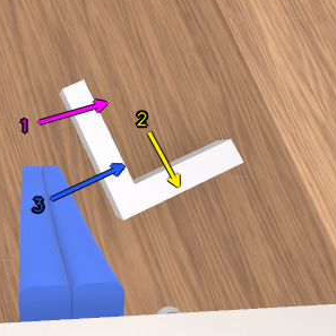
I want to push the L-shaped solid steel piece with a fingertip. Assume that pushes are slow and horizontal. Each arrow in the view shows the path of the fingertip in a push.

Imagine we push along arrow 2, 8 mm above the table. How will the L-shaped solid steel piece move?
It slides, and turns clockwise by about 15° (seen from above).
